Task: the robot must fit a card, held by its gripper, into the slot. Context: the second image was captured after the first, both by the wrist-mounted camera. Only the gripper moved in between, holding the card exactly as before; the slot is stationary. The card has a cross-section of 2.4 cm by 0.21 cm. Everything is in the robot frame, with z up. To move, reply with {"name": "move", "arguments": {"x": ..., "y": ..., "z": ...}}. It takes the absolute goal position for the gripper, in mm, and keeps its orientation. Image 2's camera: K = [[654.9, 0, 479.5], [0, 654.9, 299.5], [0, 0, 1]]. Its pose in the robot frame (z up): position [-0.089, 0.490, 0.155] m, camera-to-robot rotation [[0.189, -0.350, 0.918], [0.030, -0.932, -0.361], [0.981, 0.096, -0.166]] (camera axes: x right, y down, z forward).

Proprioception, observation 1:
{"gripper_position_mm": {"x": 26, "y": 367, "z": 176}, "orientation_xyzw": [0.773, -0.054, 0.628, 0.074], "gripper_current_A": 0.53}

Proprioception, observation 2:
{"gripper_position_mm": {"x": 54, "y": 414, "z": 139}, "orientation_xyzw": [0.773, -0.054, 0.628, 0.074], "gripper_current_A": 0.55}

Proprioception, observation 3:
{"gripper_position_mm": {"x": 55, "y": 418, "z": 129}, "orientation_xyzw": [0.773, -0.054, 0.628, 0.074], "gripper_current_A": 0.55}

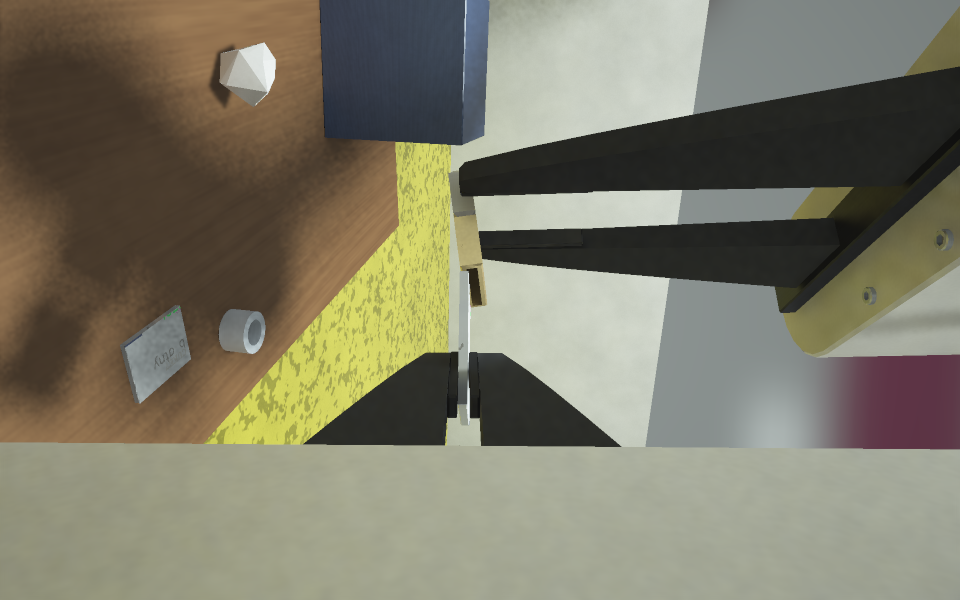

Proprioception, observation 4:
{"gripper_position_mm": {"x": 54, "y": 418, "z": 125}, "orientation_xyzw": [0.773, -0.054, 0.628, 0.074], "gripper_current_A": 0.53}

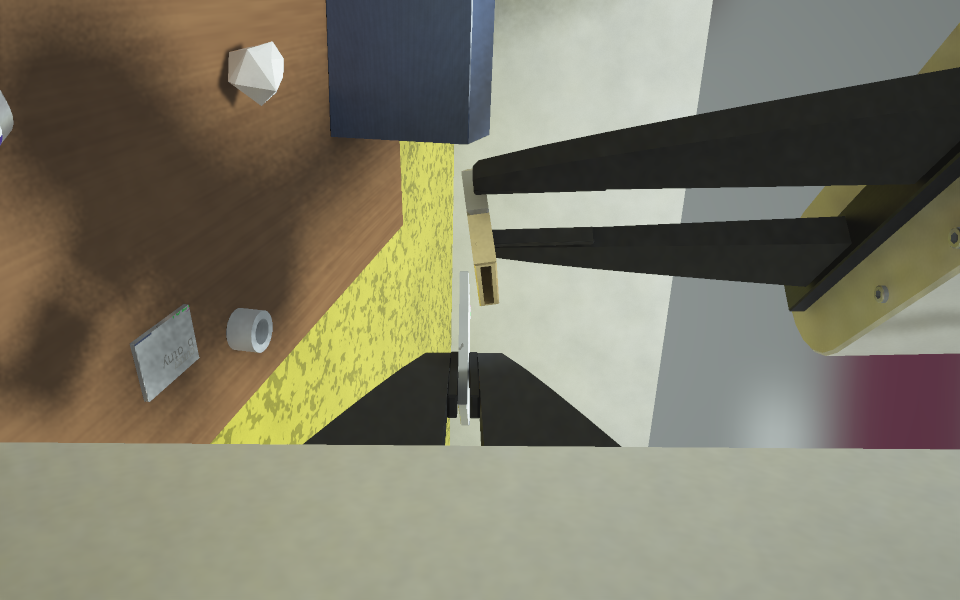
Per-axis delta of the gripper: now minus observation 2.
{"x": 0, "y": 4, "z": -14}
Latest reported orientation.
[0.773, -0.054, 0.628, 0.074]
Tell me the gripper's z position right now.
125 mm
